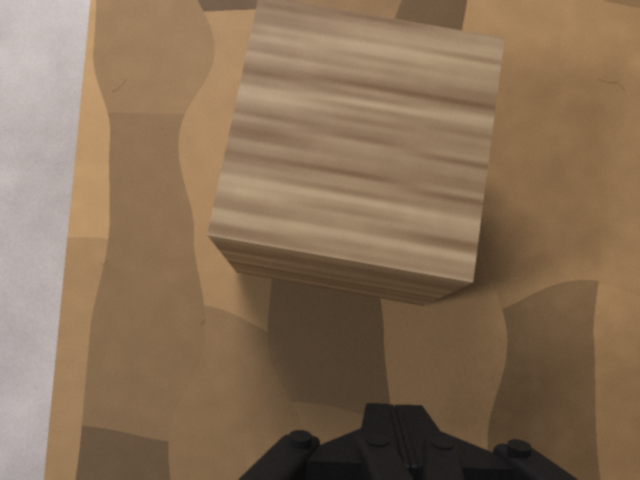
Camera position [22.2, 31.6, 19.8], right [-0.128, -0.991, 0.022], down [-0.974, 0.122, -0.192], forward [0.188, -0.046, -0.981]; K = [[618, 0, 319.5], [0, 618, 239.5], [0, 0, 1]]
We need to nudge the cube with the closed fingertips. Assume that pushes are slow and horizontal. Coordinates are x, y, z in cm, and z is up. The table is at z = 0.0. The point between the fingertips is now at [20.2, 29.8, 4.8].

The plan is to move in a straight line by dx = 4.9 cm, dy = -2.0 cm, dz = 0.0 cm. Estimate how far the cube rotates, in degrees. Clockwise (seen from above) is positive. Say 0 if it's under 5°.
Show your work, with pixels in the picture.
The push goes from [391, 437] to [440, 223].
In the picture, it goes mostly up.
The center of mass is at [351, 171]. Projected to the push's height, it's at [356, 150].
The push's line passes right of the center of mass.
Pushing up, right of the center of mass, turns it counterclockwise.
Answer: -22

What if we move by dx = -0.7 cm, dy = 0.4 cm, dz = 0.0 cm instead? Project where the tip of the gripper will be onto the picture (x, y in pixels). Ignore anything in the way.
[377, 470]
